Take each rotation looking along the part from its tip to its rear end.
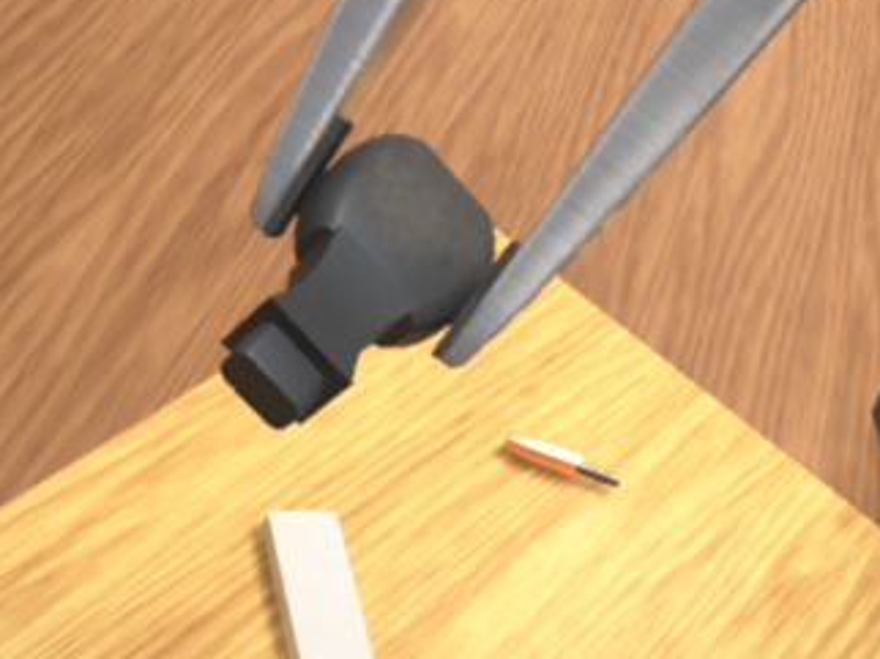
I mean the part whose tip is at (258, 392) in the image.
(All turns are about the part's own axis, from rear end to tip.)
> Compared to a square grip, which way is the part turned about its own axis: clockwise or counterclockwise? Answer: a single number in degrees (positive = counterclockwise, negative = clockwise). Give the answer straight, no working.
-15
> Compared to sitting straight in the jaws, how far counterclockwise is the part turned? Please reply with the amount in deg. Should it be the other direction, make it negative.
-15
